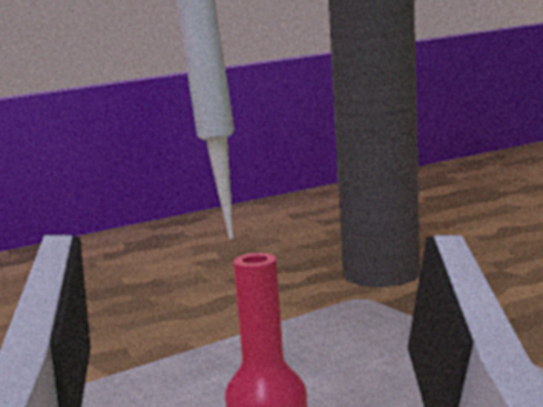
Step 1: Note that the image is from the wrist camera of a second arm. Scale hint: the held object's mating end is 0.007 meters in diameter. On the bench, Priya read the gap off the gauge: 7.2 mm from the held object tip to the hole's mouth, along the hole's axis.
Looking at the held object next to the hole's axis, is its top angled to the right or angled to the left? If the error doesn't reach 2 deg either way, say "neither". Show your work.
Tip at (231, 237)
50 mm back along its center line: (209, 90)
If it were straight, that would be at (218, 89)
The difference has a component of 9.1 px to the left
At about 3.11 px/mm, that's 9.1 / 3.11 = 2.9 mm
Its top leans asin(2.9 / 50) = 3° that way, so its tip points to the right
So: left
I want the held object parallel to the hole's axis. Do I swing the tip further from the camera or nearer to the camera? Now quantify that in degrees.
0 deg
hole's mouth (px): (254, 259)
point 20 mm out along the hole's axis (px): (250, 201)
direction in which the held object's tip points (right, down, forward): [0.15, 0.95, 0.27]
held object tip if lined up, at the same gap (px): (253, 238)
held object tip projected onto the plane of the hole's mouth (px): (233, 258)
